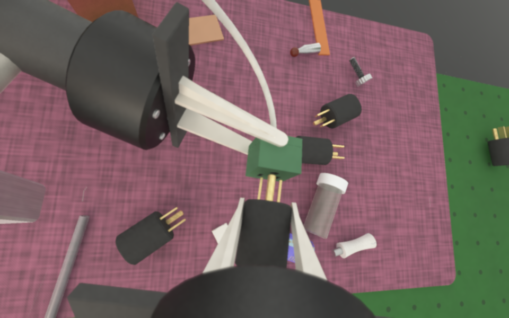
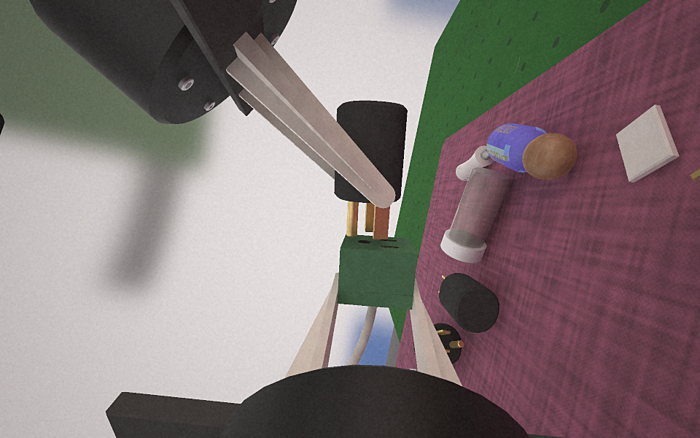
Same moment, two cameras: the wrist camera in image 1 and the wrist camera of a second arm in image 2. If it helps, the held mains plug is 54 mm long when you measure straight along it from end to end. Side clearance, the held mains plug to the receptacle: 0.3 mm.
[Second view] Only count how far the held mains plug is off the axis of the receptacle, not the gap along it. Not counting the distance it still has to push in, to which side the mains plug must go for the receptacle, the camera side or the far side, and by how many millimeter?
To the far side, 2 mm.
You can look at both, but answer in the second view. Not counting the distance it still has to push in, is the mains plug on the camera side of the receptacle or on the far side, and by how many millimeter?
On the camera side, 2 mm.
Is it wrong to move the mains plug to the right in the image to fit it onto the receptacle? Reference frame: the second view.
No
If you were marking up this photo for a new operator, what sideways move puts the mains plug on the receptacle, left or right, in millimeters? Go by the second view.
Right, 6 mm
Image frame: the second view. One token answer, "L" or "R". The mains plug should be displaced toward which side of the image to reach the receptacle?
R
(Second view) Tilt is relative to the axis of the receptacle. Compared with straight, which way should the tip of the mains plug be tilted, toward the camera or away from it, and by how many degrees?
Toward the camera, 3°
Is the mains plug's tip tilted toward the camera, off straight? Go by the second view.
No.
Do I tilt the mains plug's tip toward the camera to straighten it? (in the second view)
Yes.
